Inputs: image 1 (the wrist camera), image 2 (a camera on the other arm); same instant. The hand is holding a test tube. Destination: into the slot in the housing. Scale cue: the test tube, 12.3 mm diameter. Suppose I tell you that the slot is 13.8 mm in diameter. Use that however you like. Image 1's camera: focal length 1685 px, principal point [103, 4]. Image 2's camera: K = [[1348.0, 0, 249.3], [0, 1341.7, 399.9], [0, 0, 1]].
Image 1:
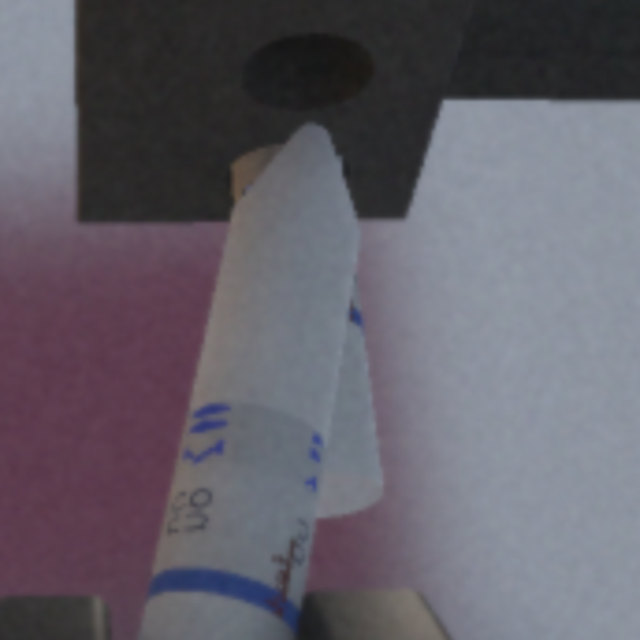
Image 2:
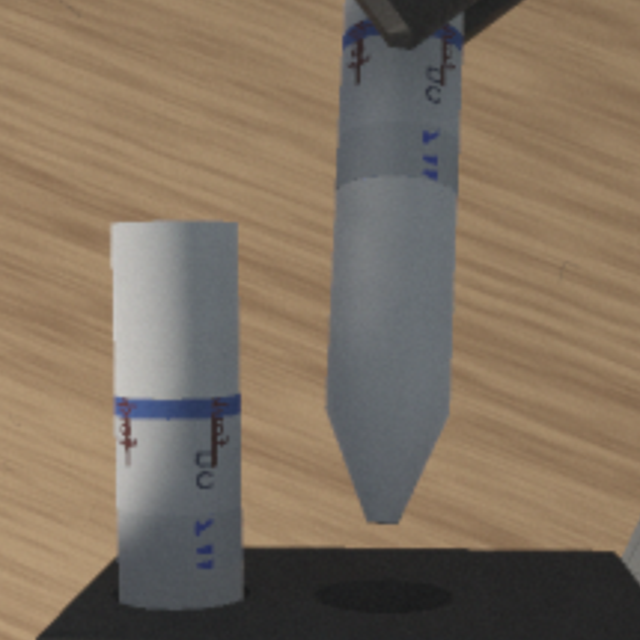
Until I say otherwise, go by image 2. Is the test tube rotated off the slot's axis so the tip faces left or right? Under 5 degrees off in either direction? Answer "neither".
neither
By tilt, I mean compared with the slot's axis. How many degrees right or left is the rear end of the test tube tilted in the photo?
2° right.
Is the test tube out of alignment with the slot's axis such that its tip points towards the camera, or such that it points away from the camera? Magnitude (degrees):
Towards, 15 degrees
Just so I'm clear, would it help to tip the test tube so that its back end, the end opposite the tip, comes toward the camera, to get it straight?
Yes
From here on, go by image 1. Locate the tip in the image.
[313, 133]
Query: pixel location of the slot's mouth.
[306, 73]
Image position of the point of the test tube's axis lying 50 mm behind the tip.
[220, 623]
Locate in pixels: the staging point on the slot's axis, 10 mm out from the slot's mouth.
[316, 156]
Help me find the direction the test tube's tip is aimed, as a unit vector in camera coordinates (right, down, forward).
[0.23, -0.75, 0.62]
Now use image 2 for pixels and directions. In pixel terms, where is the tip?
[382, 523]
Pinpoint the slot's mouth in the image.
[383, 595]
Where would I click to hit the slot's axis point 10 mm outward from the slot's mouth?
[383, 495]
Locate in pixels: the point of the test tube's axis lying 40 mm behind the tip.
[398, 133]
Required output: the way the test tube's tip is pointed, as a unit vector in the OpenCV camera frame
[-0.06, 0.99, -0.15]
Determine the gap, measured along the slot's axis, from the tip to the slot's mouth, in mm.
7.2 mm
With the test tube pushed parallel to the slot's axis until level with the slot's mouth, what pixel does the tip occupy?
[382, 595]
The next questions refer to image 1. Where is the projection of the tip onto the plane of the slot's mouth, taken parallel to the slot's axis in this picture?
[306, 73]
